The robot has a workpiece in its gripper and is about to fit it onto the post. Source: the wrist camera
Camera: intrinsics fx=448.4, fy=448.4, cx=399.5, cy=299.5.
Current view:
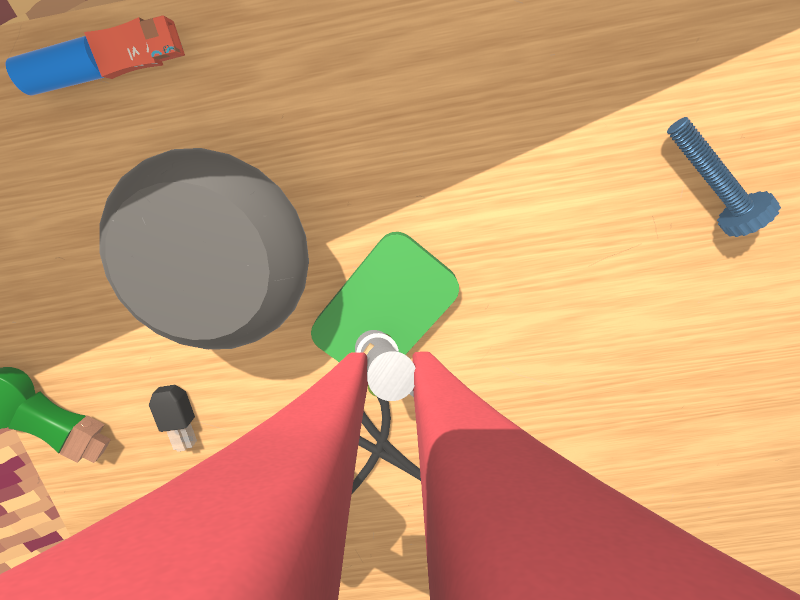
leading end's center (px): (373, 348)
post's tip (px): (378, 387)
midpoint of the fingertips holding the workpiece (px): (390, 368)
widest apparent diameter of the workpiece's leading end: 38 px
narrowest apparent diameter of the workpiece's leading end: 37 px
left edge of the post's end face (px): (367, 386)
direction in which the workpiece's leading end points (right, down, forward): [-0.12, 0.01, 0.99]
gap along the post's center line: 5 mm
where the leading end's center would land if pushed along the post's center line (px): (374, 343)
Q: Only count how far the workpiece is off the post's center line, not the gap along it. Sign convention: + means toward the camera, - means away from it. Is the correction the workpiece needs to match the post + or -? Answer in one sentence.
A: The correction is -.
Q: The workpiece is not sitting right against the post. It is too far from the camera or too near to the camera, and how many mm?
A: Too near to the camera, by 21 mm.
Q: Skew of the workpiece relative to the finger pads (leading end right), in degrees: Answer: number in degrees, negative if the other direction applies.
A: -7
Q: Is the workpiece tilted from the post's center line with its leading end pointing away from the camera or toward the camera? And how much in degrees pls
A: 20 degrees away
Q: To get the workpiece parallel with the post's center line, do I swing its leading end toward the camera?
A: yes
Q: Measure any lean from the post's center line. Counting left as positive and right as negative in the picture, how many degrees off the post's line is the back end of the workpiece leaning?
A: -5°
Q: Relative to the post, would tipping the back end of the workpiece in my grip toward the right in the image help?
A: No
